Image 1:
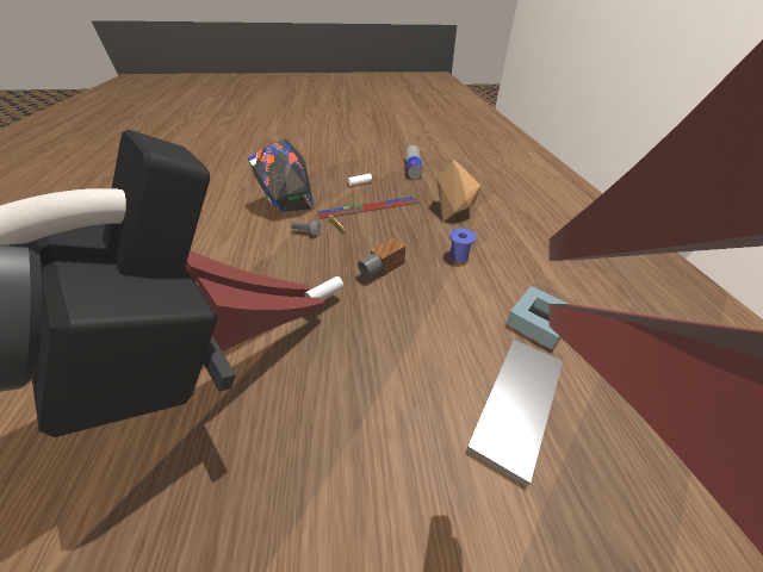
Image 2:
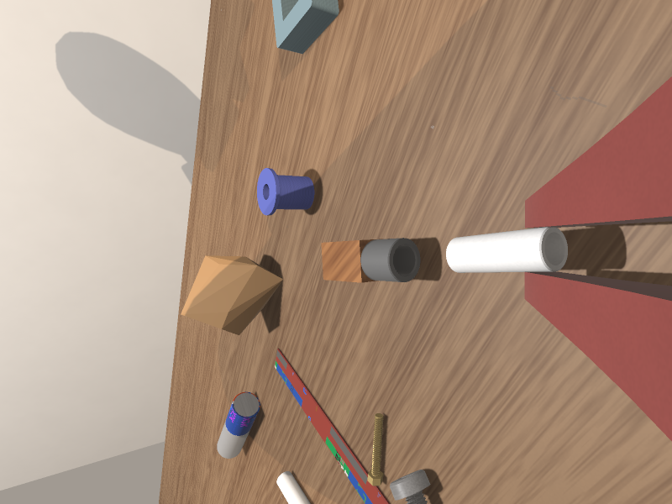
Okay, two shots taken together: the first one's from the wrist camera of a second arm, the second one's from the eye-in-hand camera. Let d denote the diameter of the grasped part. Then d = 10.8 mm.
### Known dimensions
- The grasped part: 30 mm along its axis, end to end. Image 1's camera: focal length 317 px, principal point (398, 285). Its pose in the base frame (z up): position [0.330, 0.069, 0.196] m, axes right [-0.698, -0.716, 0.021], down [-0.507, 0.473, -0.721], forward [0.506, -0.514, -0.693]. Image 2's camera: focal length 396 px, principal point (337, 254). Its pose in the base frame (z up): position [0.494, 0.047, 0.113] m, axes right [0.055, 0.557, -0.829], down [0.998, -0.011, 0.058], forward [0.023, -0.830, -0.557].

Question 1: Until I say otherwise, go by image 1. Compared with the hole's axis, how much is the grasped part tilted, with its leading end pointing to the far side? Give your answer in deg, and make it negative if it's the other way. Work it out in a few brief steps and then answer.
If it were straight, the grasped part would be seen about 68° from end-on
It's seen about 62° from end-on
Its tail end leans 68 - 62 = 6° to the near side, so its leading end points to the far side
Answer: +6

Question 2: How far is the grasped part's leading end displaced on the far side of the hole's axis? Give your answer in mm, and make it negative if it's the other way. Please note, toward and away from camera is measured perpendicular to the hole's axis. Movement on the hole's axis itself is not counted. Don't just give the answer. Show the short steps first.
Image 1: leading end at (339, 282), hole at (363, 269)
Image 2: leading end at (459, 255), hole at (405, 260)
Let g be the gap along the axis, d the offset away from image 1's camera, and s the offset downward in image 1
s ≈ -0.8 mm
In image 1 it looks 22.3 mm out along the axis: 0.89 g + 0.45 d = 22.3
In image 2 it looks -1.6 mm across the axis (down is positive): 0.63 d - 0.78 s = -1.6
Solving: g = 26.8 mm, d = -3.5 mm
Answer: -3.5

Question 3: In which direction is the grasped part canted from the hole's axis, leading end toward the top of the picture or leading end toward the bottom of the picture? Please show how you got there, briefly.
Leading end at (339, 282)
20 mm back along its center line: (319, 292)
If it were straight, that would be at (319, 293)
The difference has a component of 0.7 px toward the top of the picture
At about 1.27 px/mm, that's 0.7 / 1.27 = 0.6 mm
Its tail end leans asin(0.6 / 20) = 2° that way, so its leading end points toward the bottom of the picture
Answer: Down
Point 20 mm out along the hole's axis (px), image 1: (345, 280)
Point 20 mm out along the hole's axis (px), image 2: (448, 260)
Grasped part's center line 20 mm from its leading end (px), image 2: (517, 251)
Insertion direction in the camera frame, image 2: [-0.56, 0.01, 0.83]
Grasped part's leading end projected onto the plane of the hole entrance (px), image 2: (398, 255)
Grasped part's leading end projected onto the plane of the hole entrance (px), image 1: (364, 267)
